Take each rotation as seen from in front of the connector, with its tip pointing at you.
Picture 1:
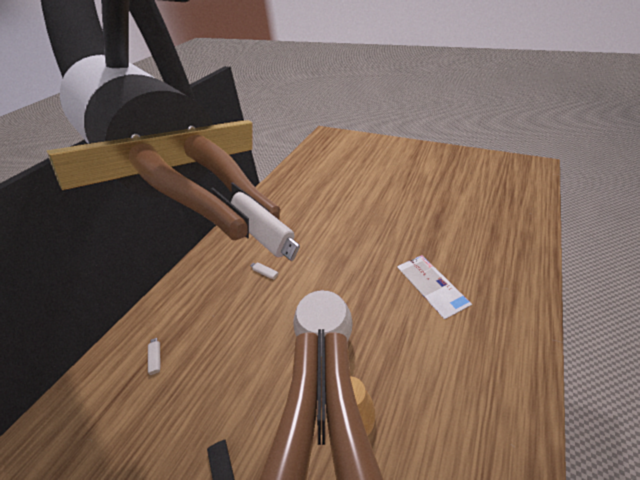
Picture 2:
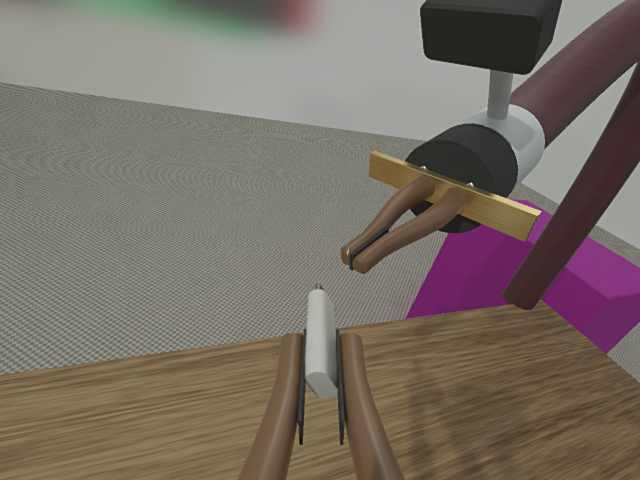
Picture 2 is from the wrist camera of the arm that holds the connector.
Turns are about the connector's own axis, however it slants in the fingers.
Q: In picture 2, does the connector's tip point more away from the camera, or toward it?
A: Away
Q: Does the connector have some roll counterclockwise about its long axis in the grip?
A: No
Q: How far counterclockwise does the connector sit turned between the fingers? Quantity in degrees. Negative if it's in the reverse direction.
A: -26
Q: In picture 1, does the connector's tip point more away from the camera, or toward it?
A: Toward
